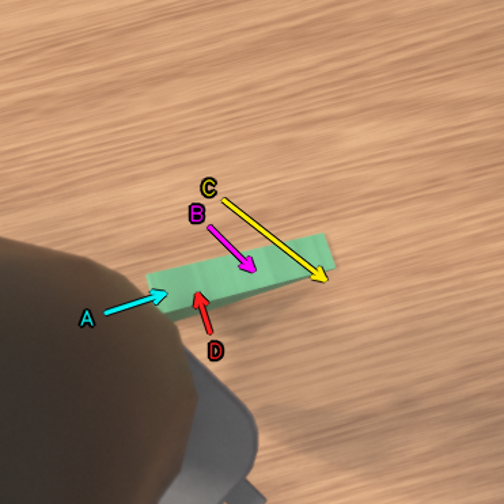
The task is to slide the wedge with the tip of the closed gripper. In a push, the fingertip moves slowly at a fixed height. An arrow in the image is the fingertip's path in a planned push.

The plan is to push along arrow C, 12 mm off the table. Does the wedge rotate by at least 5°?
Yes.
